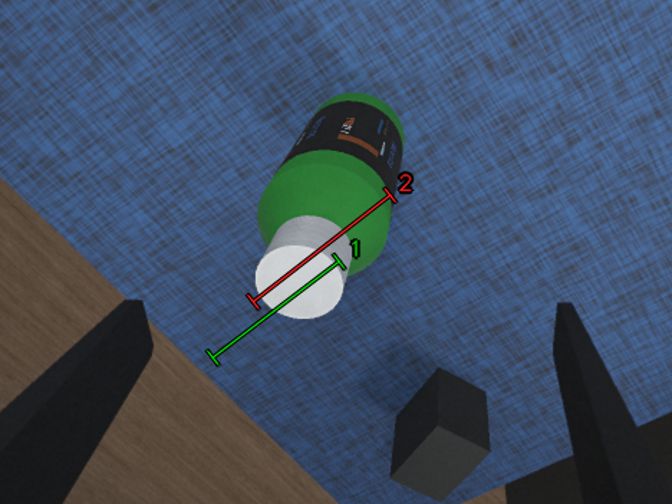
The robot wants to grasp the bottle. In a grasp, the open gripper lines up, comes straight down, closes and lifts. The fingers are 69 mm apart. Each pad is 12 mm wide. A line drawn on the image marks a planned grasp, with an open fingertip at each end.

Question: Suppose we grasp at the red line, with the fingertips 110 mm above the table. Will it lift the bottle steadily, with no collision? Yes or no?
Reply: Yes
